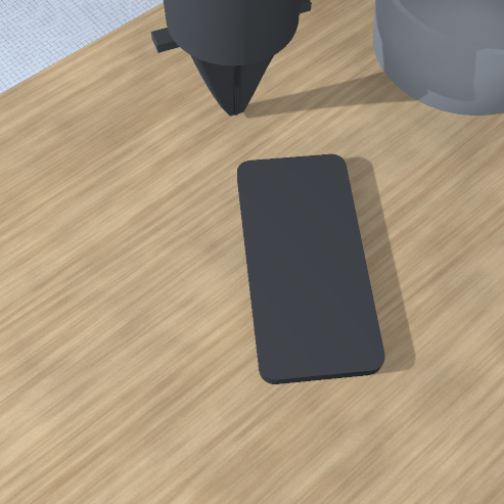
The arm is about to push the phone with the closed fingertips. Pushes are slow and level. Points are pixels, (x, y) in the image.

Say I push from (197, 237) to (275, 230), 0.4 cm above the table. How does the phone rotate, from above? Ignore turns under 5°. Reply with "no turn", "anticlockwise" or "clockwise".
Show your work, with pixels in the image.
In the image, it goes mostly right.
The center of mass is at (305, 260).
The push's line passes above the center of mass.
Pushing right, above the center of mass, turns it clockwise.
Answer: clockwise
